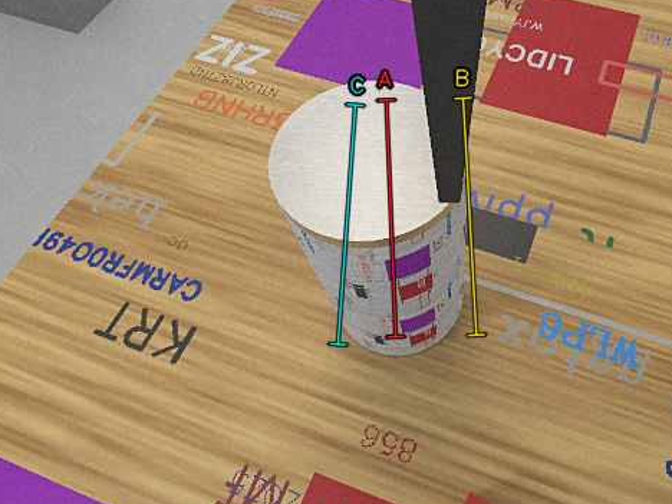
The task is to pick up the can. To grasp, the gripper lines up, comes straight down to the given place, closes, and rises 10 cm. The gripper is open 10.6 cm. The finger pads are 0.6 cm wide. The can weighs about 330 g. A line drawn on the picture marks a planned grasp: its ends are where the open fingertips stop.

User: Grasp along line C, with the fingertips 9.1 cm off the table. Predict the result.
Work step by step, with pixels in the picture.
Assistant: Open fingertips: [355, 105] and [338, 344]
Way in: clear.
The fingers overlap it by 3.1 cm from their tips.
Width at the pads: 6.2 cm
Once gripped, the pads press on it about 20° from head-on.
Weight: about 330 g
Center of mass: [388, 242], 1.2 cm horizontally from the middle of where it's gripped
The pads can hold that.
Answer: It's held firmly, and lifts cleanly.
